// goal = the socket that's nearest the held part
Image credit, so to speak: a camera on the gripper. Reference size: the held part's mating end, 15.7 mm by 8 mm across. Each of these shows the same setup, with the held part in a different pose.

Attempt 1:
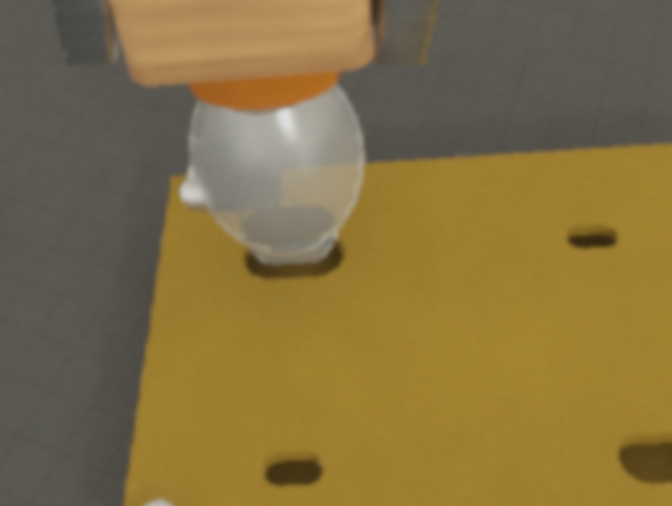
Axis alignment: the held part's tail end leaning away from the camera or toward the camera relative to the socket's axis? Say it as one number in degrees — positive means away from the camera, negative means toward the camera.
0

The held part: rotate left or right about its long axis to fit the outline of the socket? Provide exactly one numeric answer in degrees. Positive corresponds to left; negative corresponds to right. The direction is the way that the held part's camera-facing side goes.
0

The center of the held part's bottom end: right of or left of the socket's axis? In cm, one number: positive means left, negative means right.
0.00

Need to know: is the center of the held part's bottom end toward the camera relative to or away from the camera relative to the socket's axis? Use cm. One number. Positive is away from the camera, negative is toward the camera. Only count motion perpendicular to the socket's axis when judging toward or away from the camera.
0.00

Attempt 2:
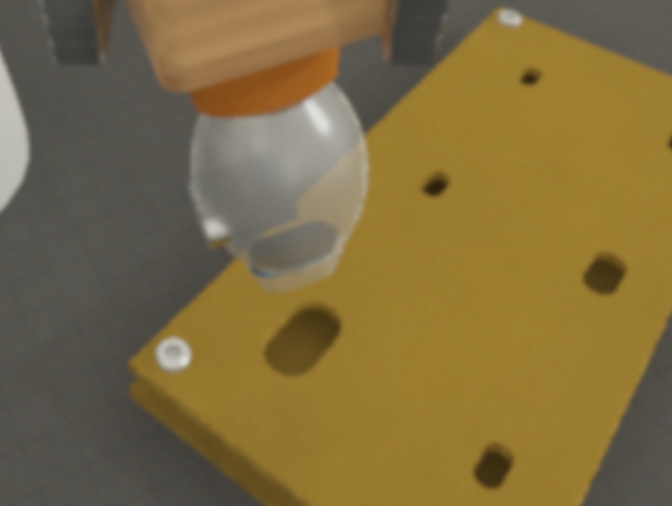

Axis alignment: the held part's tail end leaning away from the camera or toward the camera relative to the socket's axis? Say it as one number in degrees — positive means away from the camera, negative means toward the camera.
2

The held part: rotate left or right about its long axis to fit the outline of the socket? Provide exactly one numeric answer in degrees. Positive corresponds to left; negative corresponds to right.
-34

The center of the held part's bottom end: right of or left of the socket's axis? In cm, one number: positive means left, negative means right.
0.22

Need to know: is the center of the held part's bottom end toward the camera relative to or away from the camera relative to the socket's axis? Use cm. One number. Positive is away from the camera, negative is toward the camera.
-0.17

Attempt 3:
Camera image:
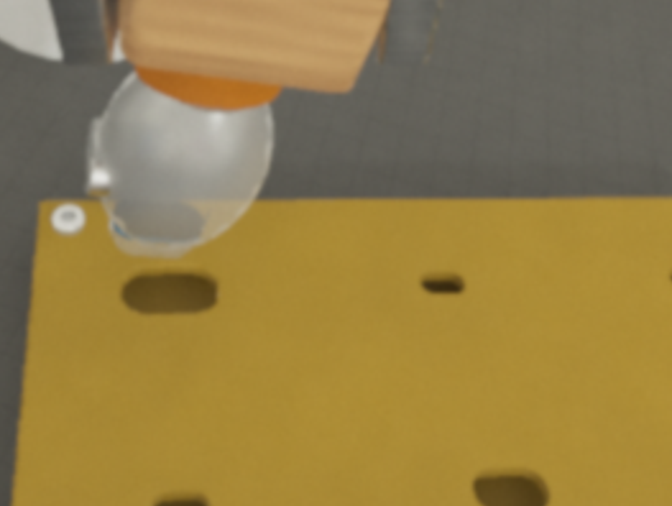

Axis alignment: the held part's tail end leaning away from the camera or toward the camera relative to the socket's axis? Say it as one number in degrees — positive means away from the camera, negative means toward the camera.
0

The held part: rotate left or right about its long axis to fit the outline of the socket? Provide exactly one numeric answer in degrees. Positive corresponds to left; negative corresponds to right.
1

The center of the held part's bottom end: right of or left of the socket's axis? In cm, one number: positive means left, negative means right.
0.41

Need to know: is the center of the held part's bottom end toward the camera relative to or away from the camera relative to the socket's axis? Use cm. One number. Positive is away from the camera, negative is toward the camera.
0.22

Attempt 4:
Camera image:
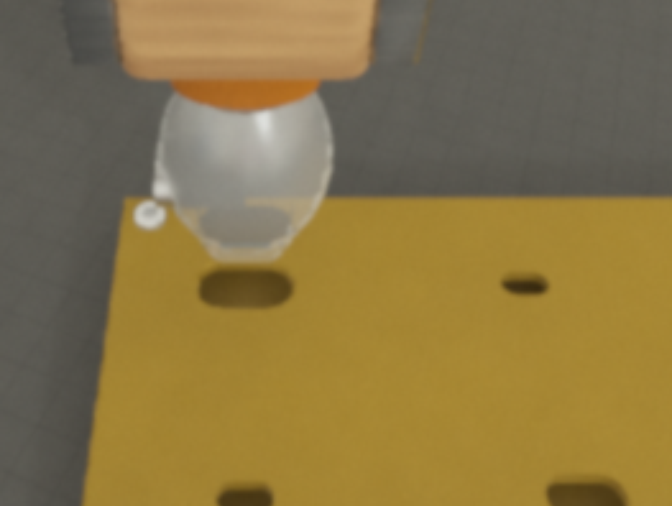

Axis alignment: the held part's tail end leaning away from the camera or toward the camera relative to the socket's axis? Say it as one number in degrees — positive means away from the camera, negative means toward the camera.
0

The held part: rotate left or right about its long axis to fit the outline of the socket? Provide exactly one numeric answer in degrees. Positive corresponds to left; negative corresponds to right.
0

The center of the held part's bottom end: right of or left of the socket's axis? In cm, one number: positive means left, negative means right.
0.00

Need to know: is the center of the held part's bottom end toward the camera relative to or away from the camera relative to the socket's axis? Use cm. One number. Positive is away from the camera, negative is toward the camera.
0.00
